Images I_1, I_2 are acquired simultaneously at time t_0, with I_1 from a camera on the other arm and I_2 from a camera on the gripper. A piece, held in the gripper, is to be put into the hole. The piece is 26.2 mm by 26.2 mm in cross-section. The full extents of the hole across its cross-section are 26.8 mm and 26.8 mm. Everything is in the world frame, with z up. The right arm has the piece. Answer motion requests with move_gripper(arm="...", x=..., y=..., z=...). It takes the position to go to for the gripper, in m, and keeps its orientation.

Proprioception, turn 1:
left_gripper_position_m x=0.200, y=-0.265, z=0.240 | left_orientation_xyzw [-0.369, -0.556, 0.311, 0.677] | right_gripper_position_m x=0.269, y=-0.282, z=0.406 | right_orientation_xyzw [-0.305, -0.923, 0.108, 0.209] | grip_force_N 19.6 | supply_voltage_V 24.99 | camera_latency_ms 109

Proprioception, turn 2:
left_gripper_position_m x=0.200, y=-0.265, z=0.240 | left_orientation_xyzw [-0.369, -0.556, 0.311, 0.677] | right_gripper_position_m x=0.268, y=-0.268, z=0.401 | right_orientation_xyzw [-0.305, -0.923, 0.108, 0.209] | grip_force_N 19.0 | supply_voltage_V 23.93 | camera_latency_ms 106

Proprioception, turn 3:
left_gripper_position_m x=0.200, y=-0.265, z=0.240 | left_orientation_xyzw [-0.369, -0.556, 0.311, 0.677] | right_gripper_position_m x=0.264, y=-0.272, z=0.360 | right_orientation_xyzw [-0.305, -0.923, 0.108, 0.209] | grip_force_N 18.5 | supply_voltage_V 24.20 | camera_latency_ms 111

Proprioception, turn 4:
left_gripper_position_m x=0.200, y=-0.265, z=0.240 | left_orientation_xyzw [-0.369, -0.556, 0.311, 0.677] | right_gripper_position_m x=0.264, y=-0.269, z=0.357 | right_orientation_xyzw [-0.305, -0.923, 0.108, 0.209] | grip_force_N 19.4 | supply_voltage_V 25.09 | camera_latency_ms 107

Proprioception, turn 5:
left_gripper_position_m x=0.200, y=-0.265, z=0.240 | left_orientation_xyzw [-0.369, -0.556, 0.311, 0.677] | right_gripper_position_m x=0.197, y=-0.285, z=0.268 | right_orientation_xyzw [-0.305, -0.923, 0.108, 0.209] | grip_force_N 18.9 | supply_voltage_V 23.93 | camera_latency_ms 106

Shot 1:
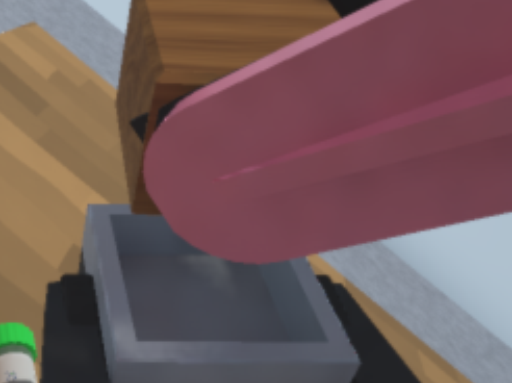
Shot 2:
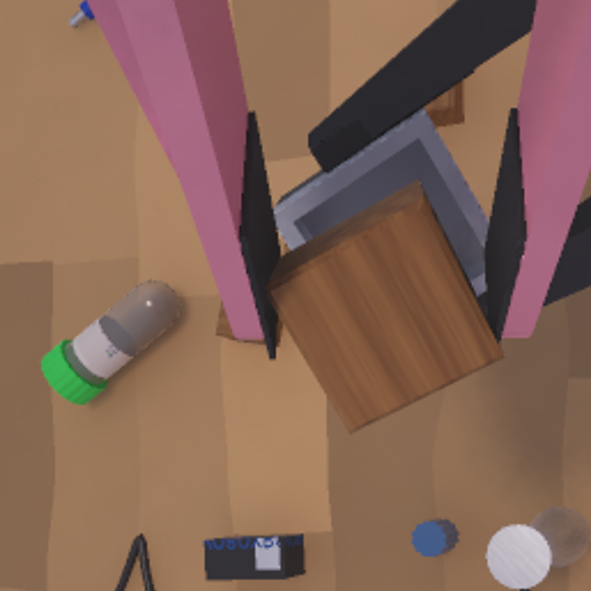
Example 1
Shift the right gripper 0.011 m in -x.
move_gripper(arm="right", x=0.186, y=-0.285, z=0.268)
